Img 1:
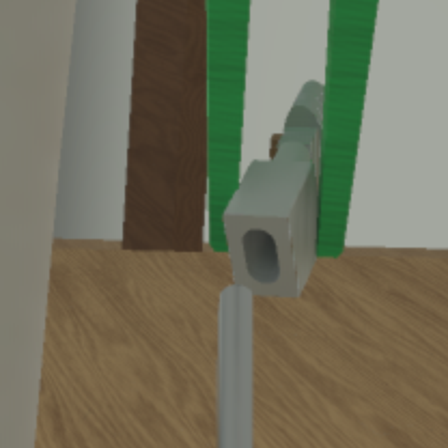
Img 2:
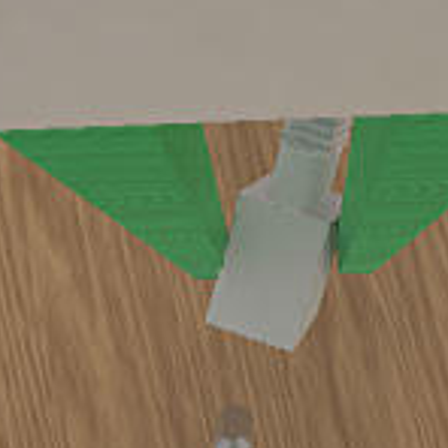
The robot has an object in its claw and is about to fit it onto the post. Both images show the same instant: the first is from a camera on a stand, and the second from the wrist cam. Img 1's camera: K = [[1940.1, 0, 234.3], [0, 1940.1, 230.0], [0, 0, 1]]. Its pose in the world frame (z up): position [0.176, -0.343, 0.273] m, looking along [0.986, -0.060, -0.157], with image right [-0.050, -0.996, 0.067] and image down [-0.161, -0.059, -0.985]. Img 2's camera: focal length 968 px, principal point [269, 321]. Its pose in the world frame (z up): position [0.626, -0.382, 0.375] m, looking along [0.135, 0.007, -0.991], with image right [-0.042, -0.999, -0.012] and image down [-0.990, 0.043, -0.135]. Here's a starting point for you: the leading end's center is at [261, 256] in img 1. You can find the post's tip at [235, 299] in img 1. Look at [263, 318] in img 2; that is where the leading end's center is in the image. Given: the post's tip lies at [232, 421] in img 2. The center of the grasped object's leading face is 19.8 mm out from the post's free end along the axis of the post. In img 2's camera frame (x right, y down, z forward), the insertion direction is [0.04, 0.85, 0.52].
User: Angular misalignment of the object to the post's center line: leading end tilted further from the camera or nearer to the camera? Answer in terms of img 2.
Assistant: Nearer
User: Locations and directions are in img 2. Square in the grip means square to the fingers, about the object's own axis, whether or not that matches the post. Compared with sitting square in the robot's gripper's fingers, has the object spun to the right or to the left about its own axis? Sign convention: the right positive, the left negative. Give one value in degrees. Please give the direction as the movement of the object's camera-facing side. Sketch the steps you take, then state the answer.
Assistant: Across its leading end, its midline runs from [221, 304] to [305, 332]
Square in the fingers, that would run from [220, 307] to [306, 329]
So it's rolled about 13° to the left
Final answer: -13
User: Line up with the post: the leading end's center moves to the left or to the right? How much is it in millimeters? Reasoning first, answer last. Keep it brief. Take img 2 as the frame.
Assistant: Leading end at [263, 318], post at [232, 421]
Gap along the axis ≈ 19.8 mm
Pushed straight on, it lands at [267, 400]
Its miss has a component of 36.5 px to the right
Scale that way ≈ 4.99 px/mm
Offset = 36.5 / 4.99 = 7.3 mm
Final answer: Left, 7.3 mm
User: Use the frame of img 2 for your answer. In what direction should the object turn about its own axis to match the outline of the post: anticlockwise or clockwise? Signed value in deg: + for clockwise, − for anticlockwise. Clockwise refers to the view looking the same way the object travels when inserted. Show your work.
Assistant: Across its leading end, its midline runs from [221, 304] to [305, 332]
Matched to the post, that would run from [220, 308] to [306, 328]
So it's rolled about 15° clockwise
Final answer: -15
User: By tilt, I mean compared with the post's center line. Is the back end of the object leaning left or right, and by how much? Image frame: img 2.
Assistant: Right, 18°
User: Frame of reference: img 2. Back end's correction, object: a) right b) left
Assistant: b
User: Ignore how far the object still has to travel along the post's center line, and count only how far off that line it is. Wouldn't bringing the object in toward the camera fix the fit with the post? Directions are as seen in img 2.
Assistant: Yes
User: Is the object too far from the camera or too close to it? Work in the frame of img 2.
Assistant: Too far from the camera, by 6.2 mm.
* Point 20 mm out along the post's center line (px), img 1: [235, 237]
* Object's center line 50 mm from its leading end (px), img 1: [313, 150]
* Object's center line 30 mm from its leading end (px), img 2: [306, 170]
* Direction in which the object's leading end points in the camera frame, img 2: [-0.26, 0.90, 0.34]
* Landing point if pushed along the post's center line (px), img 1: [261, 318]
